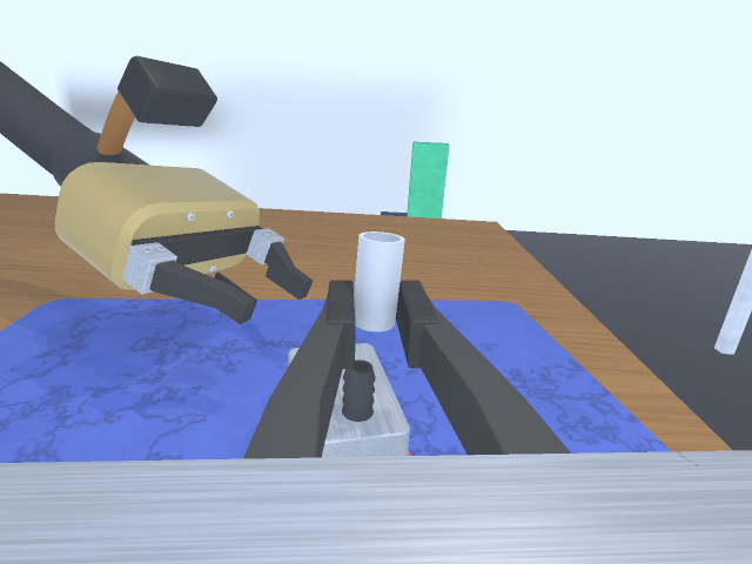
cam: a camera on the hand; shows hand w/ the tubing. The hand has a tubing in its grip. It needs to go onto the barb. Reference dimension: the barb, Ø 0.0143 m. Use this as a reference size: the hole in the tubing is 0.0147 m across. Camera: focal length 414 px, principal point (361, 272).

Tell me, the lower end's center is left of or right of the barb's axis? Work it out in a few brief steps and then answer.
Lower end at (373, 322), barb at (359, 366)
Gap along the axis ≈ 20.7 mm
Pushed straight on, it lands at (370, 364)
Its miss has a component of 11.0 px right
Scale that way ≈ 2.3 px/mm
Offset = 11.0 / 2.3 = 4.8 mm
Final answer: Right
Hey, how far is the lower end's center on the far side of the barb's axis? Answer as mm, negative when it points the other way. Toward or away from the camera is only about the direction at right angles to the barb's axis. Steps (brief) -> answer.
Lower end at (373, 322), barb at (359, 366)
Gap along the axis ≈ 20.7 mm
Pushed straight on, it lands at (370, 364)
Its miss has a component of 2.7 px away from the camera
Scale that way ≈ 1.27 px/mm
Offset = 2.7 / 1.27 = 2.1 mm
Final answer: 2.1
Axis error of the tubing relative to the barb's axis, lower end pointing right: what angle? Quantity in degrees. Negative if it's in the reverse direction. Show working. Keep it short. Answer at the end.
Lower end at (373, 322)
30 mm back along its center line: (380, 253)
If it were straight, that would be at (377, 254)
The difference has a component of 2.9 px right
At about 2.52 px/mm, that's 2.9 / 2.52 = 1.2 mm
Its top leans asin(1.2 / 30) = 2° that way, so its lower end points left
Final answer: -2
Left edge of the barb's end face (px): (346, 366)
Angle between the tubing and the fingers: 92°
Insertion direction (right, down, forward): [-0.04, 0.94, 0.34]
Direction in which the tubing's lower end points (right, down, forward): [-0.08, 0.95, 0.32]
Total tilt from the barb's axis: 3°
